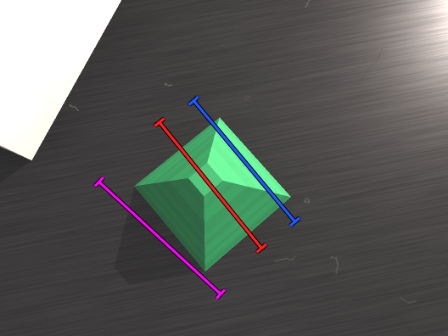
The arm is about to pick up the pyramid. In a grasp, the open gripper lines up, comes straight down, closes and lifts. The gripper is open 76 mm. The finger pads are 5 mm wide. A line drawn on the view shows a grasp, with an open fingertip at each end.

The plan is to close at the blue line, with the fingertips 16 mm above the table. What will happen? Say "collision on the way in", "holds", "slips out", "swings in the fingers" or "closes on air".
closes on air
